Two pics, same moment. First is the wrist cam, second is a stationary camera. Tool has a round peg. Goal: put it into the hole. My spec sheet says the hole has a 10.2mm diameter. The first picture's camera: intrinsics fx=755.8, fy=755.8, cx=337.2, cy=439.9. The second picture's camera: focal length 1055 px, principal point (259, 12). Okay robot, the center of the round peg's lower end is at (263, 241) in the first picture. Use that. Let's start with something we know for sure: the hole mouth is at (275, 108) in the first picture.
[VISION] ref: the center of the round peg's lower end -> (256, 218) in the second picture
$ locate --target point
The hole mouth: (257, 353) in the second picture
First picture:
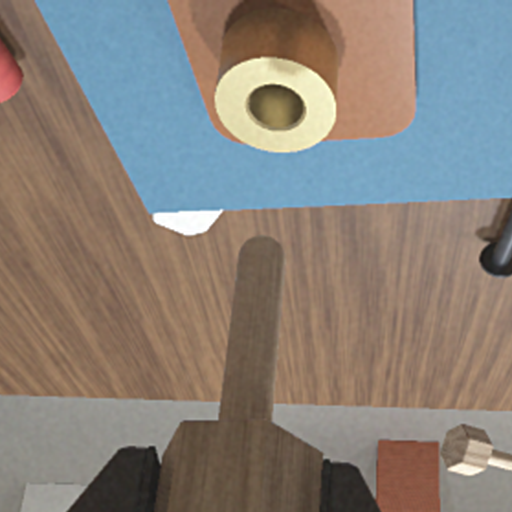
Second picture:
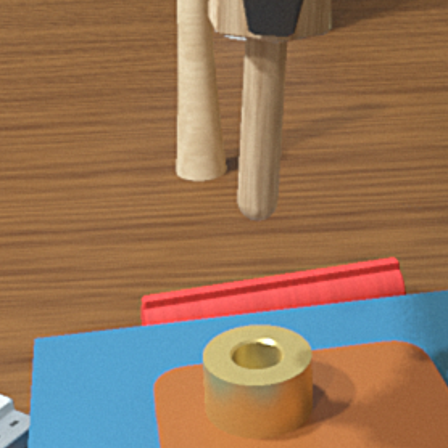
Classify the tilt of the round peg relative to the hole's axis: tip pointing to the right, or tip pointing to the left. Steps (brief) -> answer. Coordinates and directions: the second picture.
Tip at (256, 218)
30 mm back along its center line: (264, 71)
If it were straight, that would be at (252, 71)
The difference has a component of 12.8 px to the right
At about 5.31 px/mm, that's 12.8 / 5.31 = 2.4 mm
Its rear end leans asin(2.4 / 30) = 5° that way, so its tip points to the left
Answer: Left
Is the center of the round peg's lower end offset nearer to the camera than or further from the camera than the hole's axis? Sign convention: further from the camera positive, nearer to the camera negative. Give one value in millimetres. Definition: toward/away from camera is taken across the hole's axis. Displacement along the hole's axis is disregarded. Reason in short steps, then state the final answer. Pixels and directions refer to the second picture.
The second picture: tip at (256, 218), hole at (257, 353)
The first picture: tip at (263, 241), hole at (275, 108)
Let g be the gap along the axis, d the offset away from the second picture's camera, and s the offset to the right in the second picture
s ≈ 0.8 mm
In the second picture it looks 25.2 mm out along the axis: 0.85 g + 0.53 d = 25.2
In the first picture it looks 0.1 mm across the axis (right is positive): -0.99 d - 0.11 s = 0.1
Solving: g = 29.8 mm, d = -0.2 mm
Answer: -0.2
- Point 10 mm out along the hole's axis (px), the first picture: (271, 151)
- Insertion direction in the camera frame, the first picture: [0.04, -0.93, 0.37]
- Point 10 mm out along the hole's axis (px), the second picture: (255, 309)
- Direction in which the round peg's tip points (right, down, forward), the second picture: [-0.05, 0.97, 0.24]
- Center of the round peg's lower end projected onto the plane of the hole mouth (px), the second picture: (261, 354)
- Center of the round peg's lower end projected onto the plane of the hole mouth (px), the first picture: (276, 104)
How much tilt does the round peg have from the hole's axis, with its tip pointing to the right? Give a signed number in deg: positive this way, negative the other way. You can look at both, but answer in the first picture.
0
